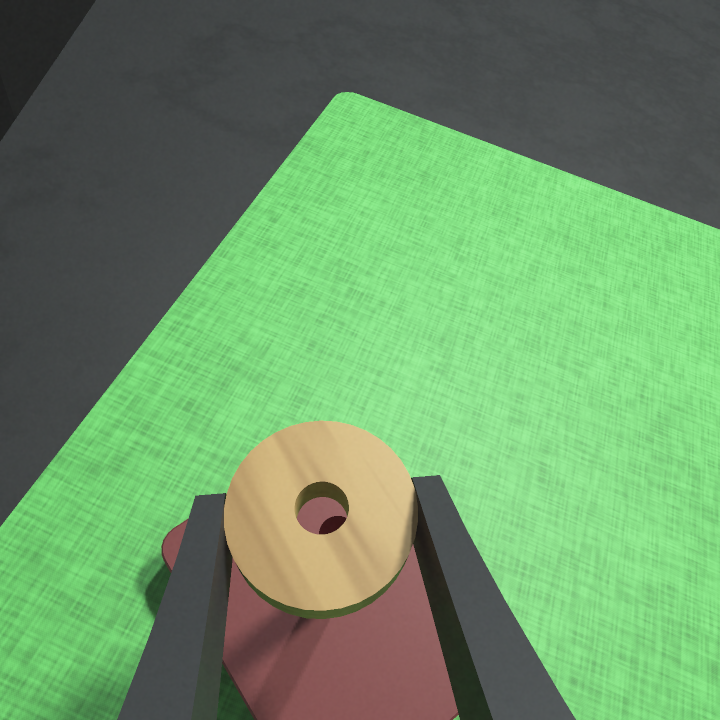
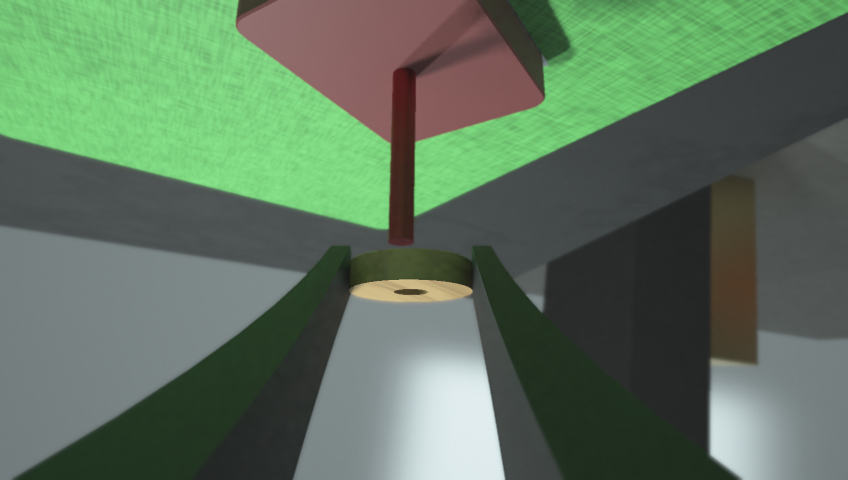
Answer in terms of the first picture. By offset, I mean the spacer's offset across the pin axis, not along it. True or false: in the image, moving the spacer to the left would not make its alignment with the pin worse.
False

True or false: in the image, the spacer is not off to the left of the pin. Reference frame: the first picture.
False

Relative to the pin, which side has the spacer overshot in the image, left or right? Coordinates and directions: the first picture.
Left

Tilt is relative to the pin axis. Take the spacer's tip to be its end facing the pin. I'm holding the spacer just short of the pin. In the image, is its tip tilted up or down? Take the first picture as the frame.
Down

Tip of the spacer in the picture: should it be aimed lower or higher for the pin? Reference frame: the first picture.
higher

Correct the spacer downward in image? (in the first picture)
Yes

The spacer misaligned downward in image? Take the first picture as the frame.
No

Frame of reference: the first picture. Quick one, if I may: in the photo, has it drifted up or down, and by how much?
Up, 0.9 mm
